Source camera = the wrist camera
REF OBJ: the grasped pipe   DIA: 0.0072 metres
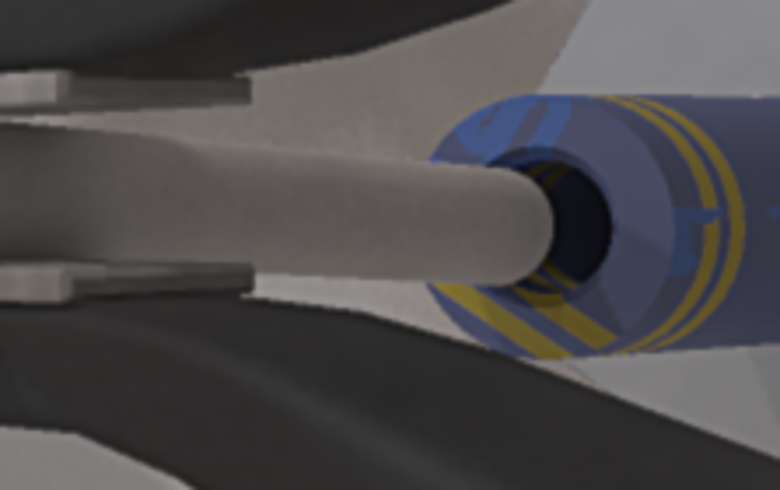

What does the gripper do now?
Swing the grasped pipe's back end 3.4 degrees toward the bottom of the picture and 4.0 degrees to the far side, pivoting on its tip. Move the grasped pipe 1.6 mm to the near side. Then push it straight in.
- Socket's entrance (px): (536, 227)
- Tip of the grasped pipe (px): (492, 226)
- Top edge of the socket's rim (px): (532, 159)
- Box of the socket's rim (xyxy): [471, 160, 604, 294]
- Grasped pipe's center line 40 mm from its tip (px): (52, 194)
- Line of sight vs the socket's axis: 33.0 degrees
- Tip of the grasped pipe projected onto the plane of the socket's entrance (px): (510, 226)
